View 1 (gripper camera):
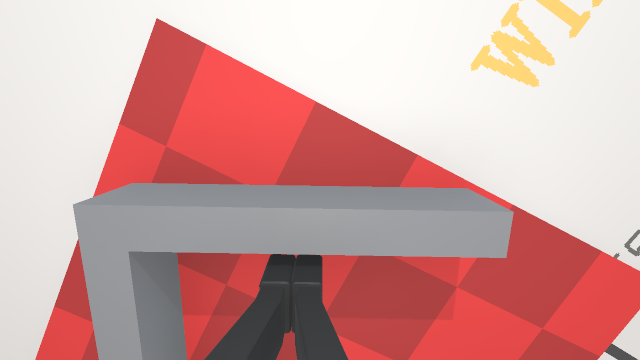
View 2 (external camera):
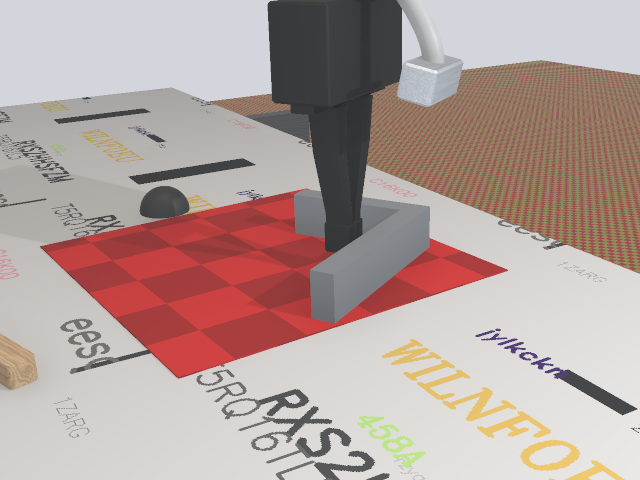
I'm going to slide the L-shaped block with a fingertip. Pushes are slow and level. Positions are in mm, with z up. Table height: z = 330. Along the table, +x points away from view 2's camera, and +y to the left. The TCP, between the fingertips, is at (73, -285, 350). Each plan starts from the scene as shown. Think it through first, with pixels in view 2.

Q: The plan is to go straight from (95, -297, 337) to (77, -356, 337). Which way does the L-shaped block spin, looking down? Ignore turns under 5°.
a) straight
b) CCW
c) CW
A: Center of mass: (365, 241)
Path: (360, 254) to (440, 260)
The line of the push goes through the center of mass.
That leaves almost no lever to turn it.
Answer: a

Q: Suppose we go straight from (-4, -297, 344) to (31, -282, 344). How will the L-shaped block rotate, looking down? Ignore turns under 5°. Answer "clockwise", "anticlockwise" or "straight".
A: Center of mass: (365, 241)
Path: (366, 298) to (341, 277)
Looking along the push, its line passes 42 mm left of the center of mass.
Pushing on the left turns it clockwise.
Answer: clockwise

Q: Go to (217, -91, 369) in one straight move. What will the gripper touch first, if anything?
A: Path of the gripper's tip: (344, 248) to (121, 177)
Height above the table: 20 mm to 39 mm
Nothing is in the way.
Answer: Nothing

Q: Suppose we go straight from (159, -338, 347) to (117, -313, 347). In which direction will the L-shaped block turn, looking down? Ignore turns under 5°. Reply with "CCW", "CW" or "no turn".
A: Center of mass: (365, 241)
Path: (405, 213) to (379, 231)
Looking along the push, its line passes 1 mm right of the center of mass.
That leaves almost no lever to turn it.
Answer: no turn

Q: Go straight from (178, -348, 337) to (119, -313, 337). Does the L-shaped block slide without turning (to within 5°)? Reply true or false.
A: Center of mass: (365, 241)
Path: (414, 216) to (379, 241)
Looking along the push, its line passes 2 mm right of the center of mass.
That leaves almost no lever to turn it.
Answer: true

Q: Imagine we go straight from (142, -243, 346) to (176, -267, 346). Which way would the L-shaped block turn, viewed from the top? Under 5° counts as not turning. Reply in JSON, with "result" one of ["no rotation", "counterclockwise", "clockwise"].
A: Center of mass: (365, 241)
Path: (290, 224) to (320, 210)
Looking along the push, its line passes 75 mm left of the center of mass.
Pushing on the left turns it clockwise.
Answer: {"result": "clockwise"}
